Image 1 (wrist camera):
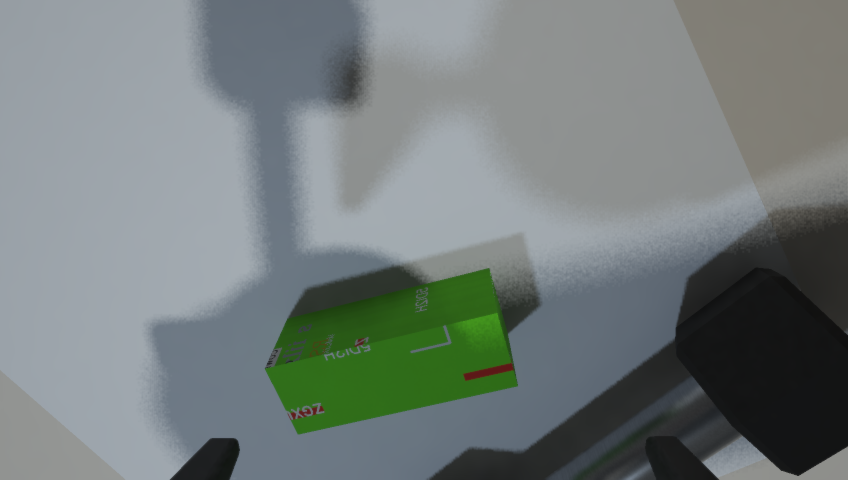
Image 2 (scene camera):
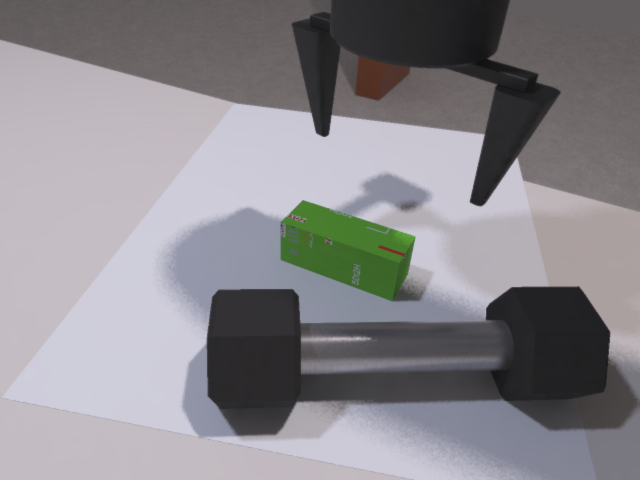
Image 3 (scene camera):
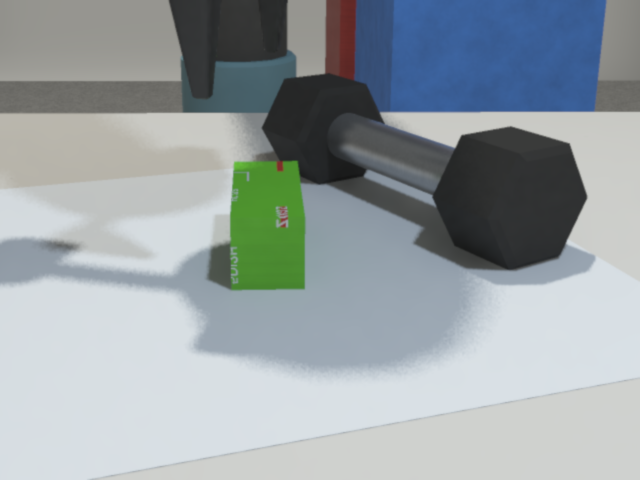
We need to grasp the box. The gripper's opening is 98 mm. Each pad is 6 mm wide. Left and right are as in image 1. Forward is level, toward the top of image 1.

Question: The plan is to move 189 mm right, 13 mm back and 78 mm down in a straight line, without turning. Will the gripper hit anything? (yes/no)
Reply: yes
